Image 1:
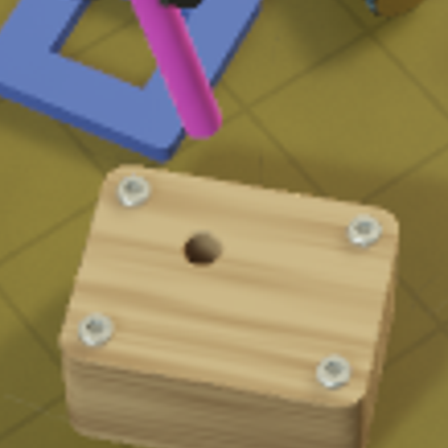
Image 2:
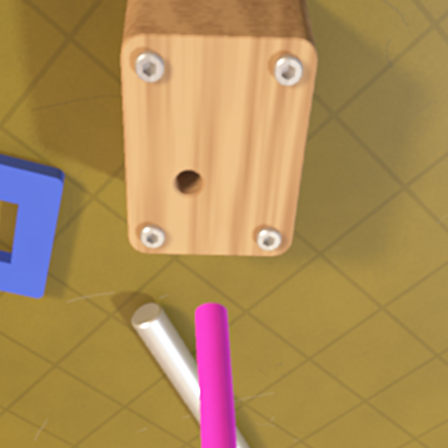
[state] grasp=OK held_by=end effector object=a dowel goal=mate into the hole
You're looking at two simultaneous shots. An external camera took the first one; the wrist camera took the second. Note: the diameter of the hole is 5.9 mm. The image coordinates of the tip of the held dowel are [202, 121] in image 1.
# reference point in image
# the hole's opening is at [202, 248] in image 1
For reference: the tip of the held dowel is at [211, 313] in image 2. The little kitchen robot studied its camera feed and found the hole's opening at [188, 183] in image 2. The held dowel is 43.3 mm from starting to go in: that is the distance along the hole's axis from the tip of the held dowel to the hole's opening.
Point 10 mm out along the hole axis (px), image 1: [200, 215]
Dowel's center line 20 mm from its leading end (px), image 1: [171, 46]
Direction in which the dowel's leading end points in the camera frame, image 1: [0.18, 0.57, 0.80]
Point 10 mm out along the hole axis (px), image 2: [188, 211]
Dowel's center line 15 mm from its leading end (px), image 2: [215, 384]
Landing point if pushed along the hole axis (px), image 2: [208, 176]
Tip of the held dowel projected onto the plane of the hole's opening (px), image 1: [207, 272]
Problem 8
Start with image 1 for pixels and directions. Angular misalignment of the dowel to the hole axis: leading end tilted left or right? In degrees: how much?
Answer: 12° right
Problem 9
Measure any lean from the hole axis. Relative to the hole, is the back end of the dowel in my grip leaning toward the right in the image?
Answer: No
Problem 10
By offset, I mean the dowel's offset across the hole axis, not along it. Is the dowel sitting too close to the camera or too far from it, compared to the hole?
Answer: Too close
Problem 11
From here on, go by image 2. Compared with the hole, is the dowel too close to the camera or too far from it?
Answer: Too close
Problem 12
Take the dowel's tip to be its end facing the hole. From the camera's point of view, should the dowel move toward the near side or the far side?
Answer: Toward the far side.
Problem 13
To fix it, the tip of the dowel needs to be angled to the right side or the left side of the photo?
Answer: It needs to be angled to the right side.
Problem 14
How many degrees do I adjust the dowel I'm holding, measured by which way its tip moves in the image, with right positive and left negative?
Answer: 2°
